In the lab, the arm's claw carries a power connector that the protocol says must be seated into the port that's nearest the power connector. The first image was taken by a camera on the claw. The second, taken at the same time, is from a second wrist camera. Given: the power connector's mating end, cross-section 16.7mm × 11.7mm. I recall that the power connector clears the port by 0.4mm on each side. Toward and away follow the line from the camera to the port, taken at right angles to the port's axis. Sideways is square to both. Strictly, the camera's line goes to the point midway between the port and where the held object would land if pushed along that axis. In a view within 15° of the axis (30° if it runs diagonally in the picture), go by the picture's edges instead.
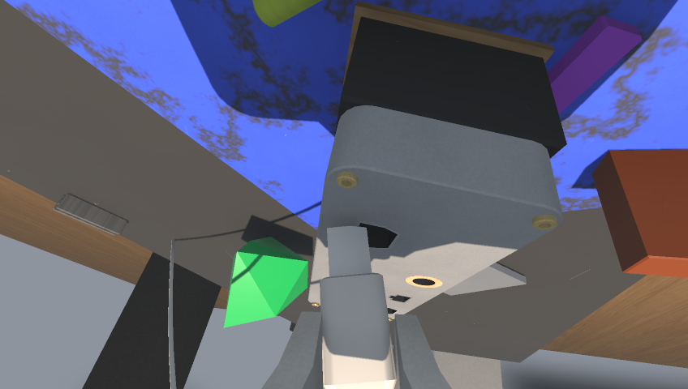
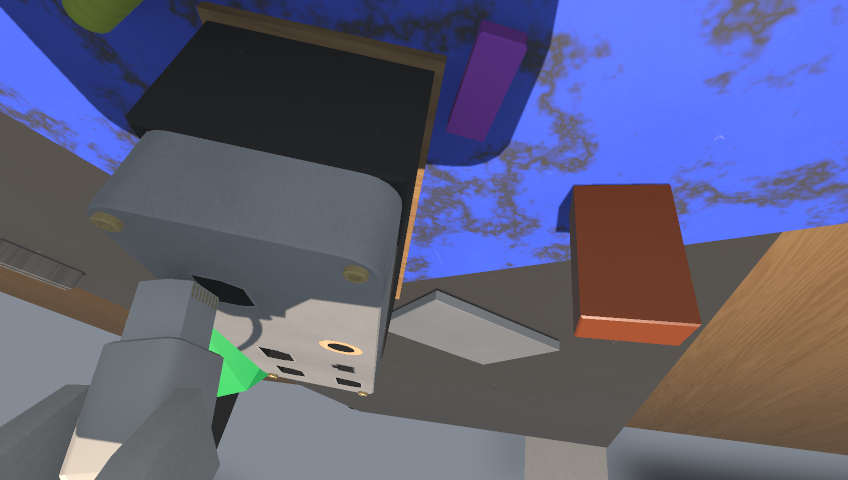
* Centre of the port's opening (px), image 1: (374, 237)
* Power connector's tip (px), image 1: (348, 236)
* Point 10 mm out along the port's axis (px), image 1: (370, 266)
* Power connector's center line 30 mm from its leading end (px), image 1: (357, 339)
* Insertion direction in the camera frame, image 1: [0.16, -0.84, 0.52]
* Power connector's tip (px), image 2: (184, 291)
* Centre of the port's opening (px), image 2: (226, 293)
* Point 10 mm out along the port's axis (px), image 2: (209, 329)
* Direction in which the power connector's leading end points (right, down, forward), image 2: [-0.07, -0.87, 0.50]
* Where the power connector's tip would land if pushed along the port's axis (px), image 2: (189, 282)
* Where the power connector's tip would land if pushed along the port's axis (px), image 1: (349, 228)

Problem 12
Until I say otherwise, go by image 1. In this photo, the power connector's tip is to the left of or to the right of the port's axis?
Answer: Left

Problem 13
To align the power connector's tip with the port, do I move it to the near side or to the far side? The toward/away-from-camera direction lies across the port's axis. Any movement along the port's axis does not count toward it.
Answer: Far side

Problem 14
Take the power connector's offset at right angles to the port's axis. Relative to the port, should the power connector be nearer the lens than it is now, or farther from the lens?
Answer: Farther

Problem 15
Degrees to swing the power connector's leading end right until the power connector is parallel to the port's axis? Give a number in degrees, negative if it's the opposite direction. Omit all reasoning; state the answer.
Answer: 13.7

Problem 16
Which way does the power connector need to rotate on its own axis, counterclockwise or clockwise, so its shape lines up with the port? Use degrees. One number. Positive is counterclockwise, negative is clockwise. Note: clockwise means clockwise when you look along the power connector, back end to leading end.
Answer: -11.2

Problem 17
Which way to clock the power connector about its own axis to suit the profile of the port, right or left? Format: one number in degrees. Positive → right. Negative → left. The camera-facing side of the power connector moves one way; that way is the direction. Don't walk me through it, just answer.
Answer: 11.2

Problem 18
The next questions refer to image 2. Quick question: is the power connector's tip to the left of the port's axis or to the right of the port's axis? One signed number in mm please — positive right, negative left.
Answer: -9.1
